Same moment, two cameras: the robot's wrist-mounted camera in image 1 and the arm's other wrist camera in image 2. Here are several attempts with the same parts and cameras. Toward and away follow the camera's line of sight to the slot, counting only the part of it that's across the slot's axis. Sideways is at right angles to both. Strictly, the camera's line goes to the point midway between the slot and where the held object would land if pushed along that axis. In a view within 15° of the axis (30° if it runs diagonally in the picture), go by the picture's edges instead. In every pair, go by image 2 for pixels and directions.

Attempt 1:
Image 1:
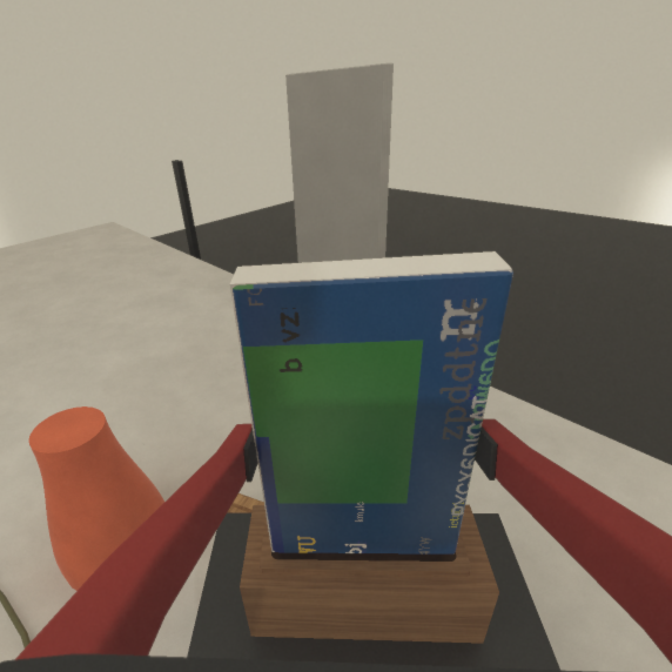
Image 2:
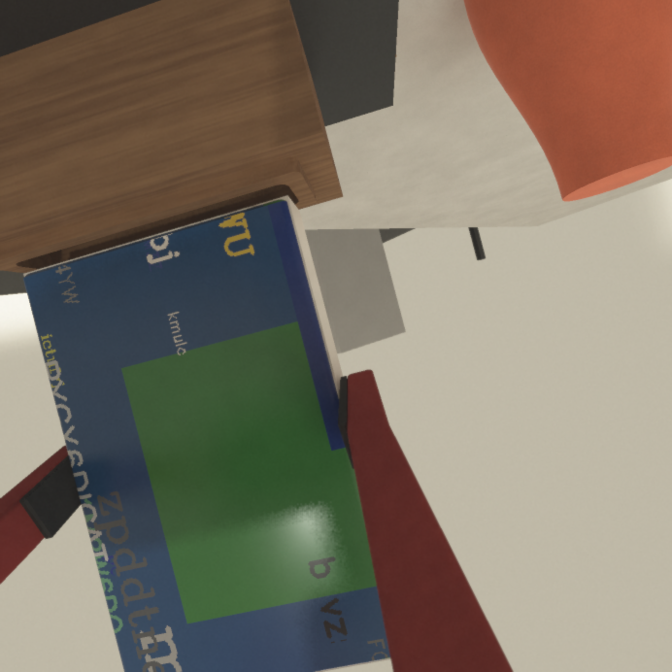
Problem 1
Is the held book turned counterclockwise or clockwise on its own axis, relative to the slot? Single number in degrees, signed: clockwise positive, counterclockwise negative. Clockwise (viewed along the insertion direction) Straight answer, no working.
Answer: 0

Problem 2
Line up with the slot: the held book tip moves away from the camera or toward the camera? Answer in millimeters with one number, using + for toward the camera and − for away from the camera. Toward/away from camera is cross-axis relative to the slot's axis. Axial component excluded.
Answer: 0.0

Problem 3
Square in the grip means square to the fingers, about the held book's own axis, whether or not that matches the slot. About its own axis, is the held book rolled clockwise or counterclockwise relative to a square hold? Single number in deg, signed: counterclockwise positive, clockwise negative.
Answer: 0

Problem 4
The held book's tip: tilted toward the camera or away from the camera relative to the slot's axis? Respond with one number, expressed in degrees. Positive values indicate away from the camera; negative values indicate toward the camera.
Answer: 0

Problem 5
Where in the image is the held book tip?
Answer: (165, 241)

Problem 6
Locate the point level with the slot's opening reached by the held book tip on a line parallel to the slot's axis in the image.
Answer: (162, 232)

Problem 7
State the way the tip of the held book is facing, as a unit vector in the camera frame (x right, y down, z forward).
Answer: [-0.25, -0.97, 0.01]

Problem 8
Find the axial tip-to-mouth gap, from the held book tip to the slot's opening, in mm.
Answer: 2.8 mm

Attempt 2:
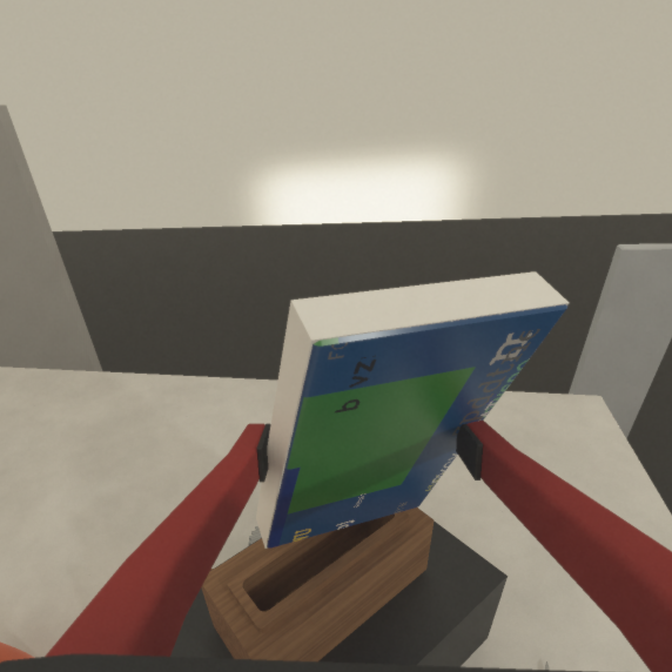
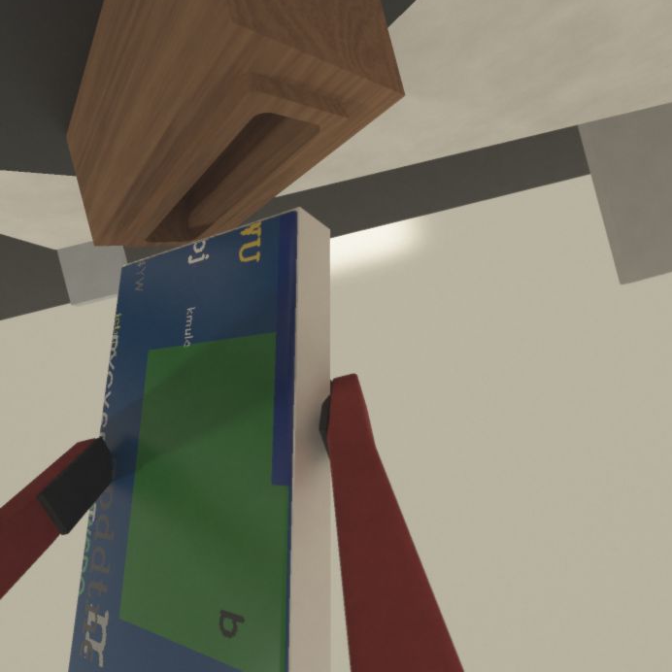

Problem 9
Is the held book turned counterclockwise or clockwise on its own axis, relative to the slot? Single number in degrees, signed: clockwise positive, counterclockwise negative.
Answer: 18

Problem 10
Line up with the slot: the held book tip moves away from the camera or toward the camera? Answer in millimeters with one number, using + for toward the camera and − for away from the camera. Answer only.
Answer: 14.2

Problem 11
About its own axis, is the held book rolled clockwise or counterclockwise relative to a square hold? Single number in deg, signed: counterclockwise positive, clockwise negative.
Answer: 21

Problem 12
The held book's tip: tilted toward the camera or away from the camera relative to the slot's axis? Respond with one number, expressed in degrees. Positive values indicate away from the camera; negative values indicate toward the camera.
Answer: 9

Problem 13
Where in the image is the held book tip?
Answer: (215, 249)

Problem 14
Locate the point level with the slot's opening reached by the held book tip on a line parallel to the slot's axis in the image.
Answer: (206, 215)

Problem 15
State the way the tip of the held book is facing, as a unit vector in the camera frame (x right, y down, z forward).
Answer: [-0.01, -0.97, 0.23]

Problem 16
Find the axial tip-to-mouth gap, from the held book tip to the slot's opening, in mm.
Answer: 11.9 mm

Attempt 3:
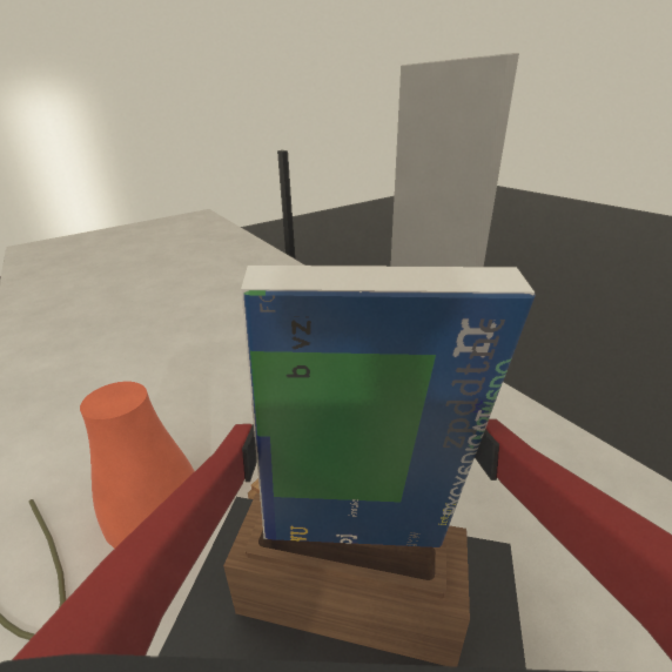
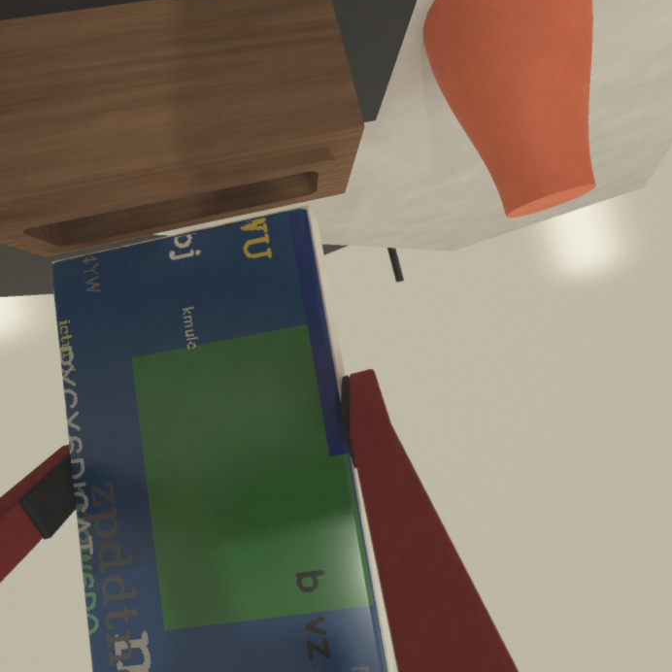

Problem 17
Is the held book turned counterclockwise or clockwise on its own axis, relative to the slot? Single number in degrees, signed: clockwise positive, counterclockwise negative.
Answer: -12

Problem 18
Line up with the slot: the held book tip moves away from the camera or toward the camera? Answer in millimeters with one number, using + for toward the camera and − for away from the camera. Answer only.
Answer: 4.5

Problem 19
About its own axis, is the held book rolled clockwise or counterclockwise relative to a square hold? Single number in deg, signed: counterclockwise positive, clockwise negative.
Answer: 0

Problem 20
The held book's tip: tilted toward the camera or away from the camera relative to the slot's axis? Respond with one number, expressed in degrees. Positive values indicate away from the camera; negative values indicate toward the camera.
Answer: 4

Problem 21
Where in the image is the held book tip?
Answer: (187, 242)

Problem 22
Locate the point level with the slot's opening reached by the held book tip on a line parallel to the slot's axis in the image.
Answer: (181, 215)

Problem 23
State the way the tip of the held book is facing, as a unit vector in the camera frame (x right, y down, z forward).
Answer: [-0.18, -0.98, 0.10]

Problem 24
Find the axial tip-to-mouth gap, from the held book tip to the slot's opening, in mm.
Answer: 8.5 mm

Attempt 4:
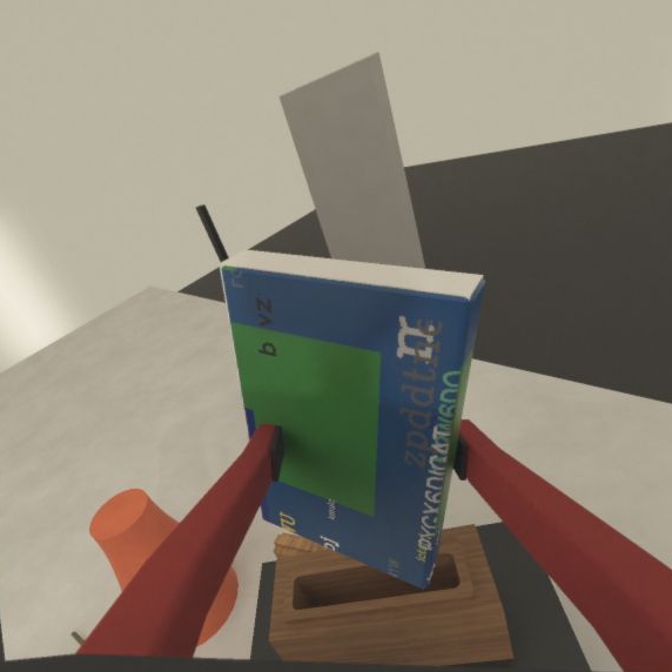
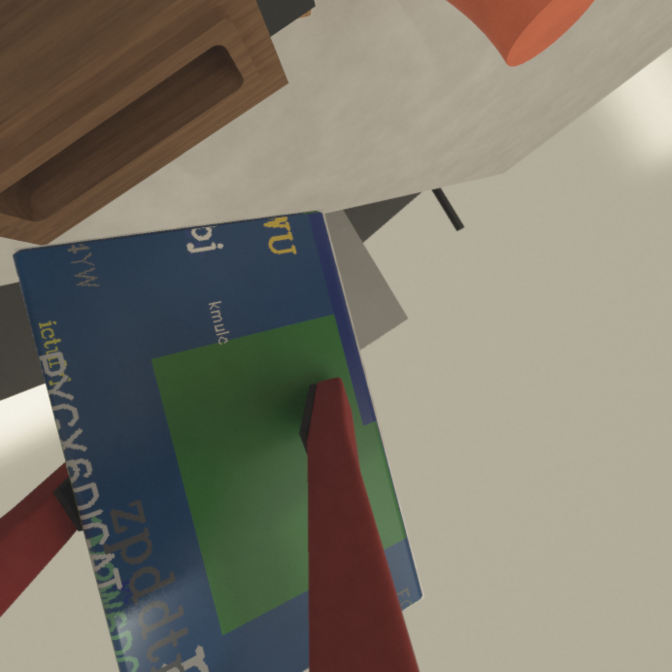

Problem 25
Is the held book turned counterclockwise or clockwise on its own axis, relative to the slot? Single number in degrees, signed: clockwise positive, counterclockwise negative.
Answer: 27

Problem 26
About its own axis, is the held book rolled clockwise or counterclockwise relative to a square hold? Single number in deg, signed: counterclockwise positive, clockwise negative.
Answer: -27

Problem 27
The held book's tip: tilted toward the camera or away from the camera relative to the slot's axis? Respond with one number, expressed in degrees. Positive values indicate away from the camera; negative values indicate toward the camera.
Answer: -6

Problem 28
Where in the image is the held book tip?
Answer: (189, 234)

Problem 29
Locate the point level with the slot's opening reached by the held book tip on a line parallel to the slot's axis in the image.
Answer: (132, 136)

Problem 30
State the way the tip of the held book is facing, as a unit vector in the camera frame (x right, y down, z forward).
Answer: [-0.25, -0.97, 0.01]

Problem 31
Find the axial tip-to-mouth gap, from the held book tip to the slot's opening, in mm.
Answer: 34.3 mm

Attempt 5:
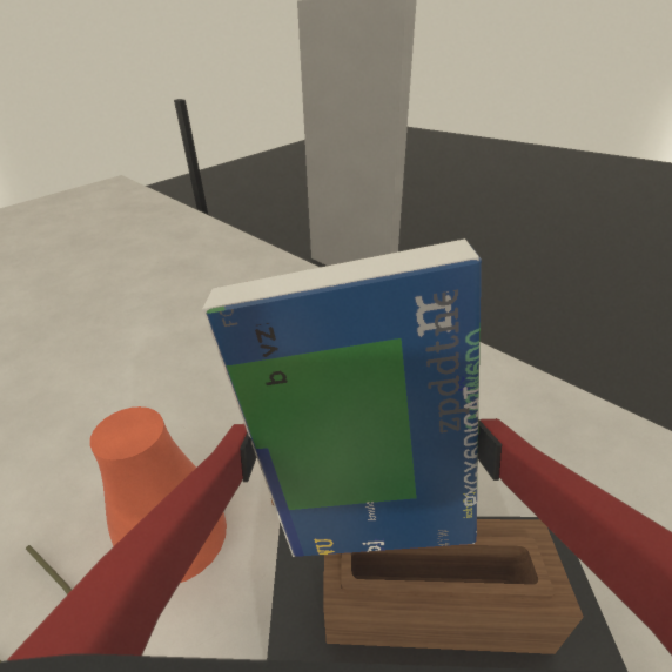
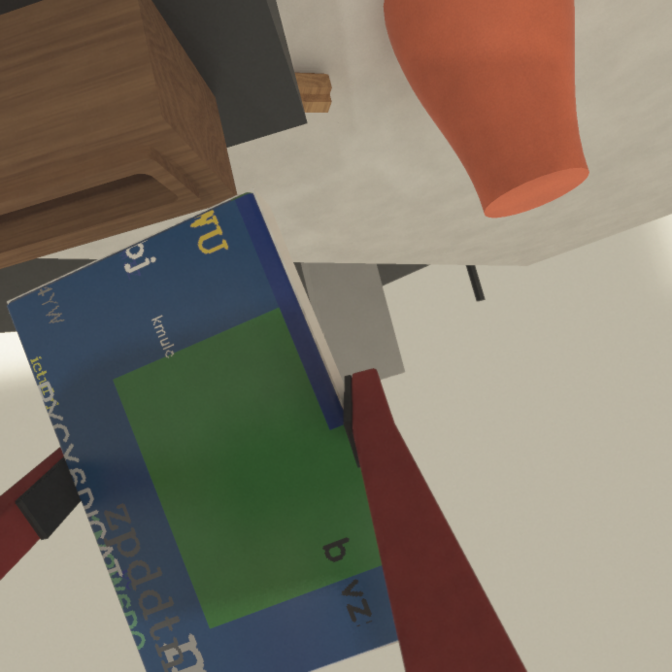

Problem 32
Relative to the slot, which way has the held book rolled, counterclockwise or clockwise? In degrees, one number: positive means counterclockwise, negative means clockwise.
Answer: 1

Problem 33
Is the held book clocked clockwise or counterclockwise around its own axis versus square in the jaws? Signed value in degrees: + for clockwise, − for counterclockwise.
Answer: 0

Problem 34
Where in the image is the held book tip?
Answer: (141, 252)

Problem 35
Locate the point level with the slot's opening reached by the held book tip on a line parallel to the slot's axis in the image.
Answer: (132, 203)

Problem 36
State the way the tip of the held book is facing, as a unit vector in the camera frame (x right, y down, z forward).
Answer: [-0.39, -0.92, 0.04]

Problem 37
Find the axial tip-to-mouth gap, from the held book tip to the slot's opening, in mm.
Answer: 15.9 mm
